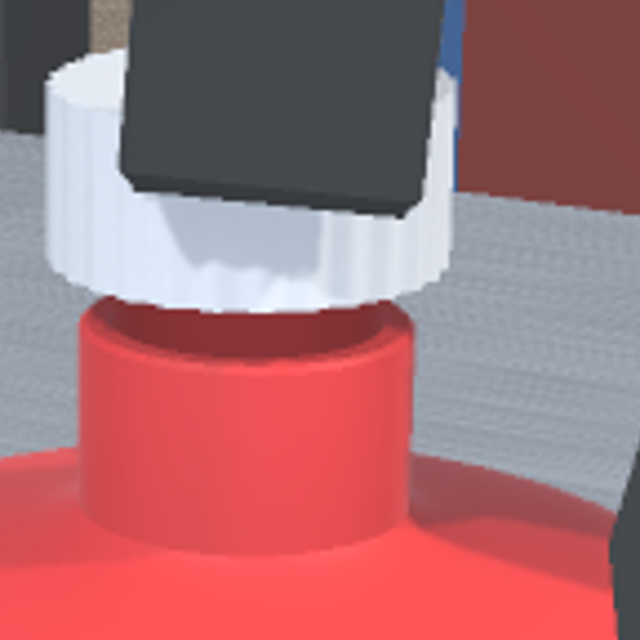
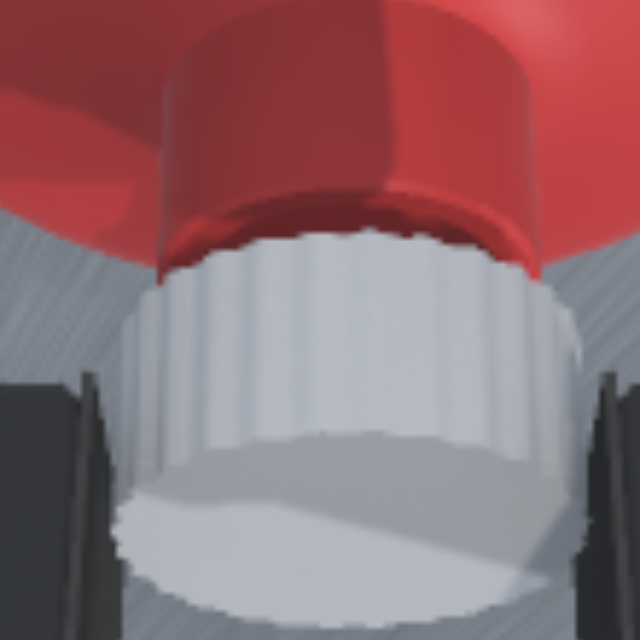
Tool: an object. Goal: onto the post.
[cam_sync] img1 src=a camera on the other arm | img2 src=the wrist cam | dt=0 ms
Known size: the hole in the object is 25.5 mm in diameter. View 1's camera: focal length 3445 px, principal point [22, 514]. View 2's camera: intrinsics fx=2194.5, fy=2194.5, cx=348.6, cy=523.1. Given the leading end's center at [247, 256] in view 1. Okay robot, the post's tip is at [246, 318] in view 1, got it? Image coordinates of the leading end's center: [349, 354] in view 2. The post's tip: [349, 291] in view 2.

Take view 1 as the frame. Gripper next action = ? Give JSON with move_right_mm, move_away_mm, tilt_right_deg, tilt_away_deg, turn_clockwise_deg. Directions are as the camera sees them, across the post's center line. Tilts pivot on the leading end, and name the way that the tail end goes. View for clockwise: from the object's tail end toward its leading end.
{"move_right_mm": 0.0, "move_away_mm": 0.0, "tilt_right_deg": 0, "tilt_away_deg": 0, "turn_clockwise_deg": 0}
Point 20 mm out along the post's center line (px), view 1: [252, 45]
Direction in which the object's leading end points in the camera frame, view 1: [0.01, 0.94, 0.33]
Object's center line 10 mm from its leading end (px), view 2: [350, 496]
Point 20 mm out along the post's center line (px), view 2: [351, 577]
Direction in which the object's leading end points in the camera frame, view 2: [-0.01, -0.91, 0.41]
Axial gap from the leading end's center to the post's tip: 5 mm
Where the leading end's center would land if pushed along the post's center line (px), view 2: [348, 291]
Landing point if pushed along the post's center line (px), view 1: [246, 318]
